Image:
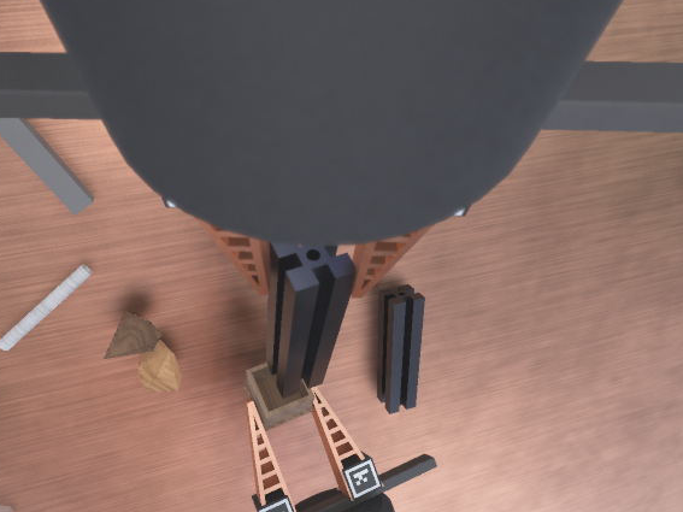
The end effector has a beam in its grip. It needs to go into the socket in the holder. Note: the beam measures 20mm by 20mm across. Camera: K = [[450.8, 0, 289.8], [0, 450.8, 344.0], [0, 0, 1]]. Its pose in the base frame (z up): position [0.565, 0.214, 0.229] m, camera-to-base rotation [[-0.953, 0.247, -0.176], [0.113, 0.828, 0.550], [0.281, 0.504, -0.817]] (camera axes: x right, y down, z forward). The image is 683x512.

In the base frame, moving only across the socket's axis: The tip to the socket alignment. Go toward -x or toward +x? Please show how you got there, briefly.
Move to the right ≈ -5.6 mm, along [-0.90, 0.24, 0.36]
Move away from the viewer ≈ -3.7 mm, along [-0.43, -0.54, -0.72]
x: -5.6 × -0.9 + -3.7 × -0.43 = 6.6 mm
Answer: +x
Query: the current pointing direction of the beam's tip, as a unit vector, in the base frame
[0.02, 0.86, -0.51]
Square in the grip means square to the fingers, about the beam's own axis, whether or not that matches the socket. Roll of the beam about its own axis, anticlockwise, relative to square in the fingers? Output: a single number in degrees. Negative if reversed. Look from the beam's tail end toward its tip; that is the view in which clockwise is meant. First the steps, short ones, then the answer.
Across its tip, its midline runs from (274, 379) to (313, 365)
Square in the fingers, that would run from (272, 370) to (315, 374)
So it's rolled about 26° anticlockwise
Answer: 26
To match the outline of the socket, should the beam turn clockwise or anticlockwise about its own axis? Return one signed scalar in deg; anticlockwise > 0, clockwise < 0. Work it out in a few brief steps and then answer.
Across its tip, its midline runs from (274, 379) to (313, 365)
Matched to the socket, that would run from (274, 380) to (313, 364)
So it's rolled about 1° clockwise
Answer: 1
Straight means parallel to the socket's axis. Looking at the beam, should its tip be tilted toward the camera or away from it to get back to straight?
away
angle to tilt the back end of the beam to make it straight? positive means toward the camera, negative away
+6°
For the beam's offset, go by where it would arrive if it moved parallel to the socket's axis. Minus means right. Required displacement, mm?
5.6 mm
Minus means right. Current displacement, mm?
-5.6 mm
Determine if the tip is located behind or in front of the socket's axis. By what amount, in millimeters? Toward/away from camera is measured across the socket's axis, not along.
behind, 3.7 mm
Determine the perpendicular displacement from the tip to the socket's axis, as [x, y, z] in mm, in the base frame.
[6.6, 0.7, 0.7]
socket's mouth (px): (280, 383)
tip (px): (294, 372)
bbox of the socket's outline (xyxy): [251, 356, 309, 411]
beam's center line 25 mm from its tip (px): (298, 347)
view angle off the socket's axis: 17 deg
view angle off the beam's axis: 24 deg
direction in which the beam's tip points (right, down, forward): [-0.06, 0.46, 0.88]
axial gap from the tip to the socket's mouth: 9.1 mm
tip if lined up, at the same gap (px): (280, 378)
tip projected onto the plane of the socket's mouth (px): (292, 378)
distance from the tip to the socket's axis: 6.7 mm
